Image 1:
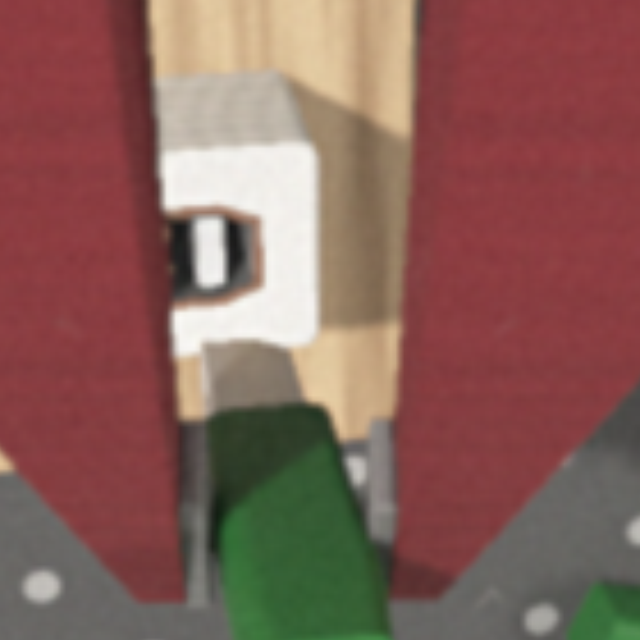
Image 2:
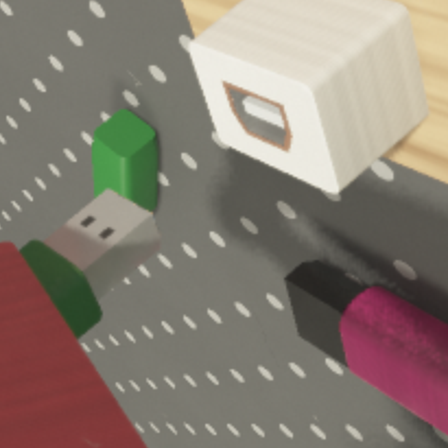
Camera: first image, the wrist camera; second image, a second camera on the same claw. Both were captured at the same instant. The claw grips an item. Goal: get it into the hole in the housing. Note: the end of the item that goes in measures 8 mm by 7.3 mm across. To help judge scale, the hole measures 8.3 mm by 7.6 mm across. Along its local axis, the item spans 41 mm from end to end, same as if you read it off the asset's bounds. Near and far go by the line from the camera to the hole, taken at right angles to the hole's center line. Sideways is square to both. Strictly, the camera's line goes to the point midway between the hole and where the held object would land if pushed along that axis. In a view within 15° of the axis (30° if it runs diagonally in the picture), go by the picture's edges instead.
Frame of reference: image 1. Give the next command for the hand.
It's lined up and straight, so guide it straight in.
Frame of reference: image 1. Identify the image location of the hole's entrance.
(212,256)
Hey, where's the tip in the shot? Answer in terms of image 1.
(246,379)
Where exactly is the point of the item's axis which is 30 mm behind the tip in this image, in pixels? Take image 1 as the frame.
(303,597)
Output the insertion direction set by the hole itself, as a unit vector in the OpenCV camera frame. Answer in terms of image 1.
[-0.18, -0.62, 0.76]
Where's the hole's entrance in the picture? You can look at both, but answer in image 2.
(259,117)
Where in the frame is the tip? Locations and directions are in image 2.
(138,219)
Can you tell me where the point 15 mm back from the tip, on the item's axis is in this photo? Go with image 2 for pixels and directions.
(51,291)
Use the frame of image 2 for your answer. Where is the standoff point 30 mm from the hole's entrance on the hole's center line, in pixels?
(90,258)
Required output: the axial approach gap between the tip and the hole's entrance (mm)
22 mm
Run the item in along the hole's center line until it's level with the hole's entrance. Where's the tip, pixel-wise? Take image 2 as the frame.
(259,118)
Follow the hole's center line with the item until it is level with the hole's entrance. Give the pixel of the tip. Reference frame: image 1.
(213,256)
